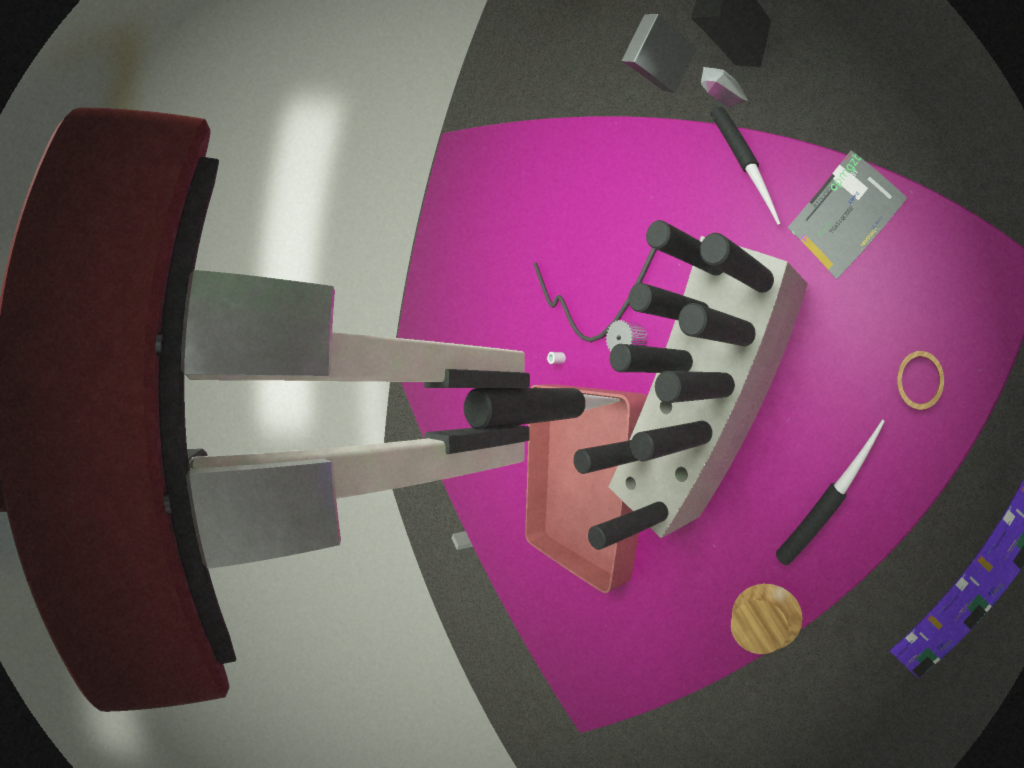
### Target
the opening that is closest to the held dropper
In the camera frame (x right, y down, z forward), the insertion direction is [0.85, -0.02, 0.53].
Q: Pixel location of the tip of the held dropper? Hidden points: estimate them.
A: (618, 400)

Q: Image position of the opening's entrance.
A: (665, 406)

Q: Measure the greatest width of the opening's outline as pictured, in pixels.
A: 16 px

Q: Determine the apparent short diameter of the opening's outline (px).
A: 12 px

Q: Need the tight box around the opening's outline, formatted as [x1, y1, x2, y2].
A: [659, 398, 672, 414]

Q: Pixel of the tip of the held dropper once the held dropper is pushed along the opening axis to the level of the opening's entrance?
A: (654, 397)

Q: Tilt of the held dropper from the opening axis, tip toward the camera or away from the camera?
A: Away

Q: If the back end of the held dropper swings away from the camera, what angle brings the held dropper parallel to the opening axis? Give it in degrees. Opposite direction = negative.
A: +17

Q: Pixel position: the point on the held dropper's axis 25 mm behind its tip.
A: (600, 401)

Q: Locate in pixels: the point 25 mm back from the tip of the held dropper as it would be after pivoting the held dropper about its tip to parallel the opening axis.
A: (590, 401)

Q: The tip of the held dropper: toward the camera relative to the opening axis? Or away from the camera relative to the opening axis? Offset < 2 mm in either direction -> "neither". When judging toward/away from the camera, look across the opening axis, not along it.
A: Away

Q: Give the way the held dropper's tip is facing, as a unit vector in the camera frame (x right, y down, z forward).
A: [0.66, 0.00, 0.75]
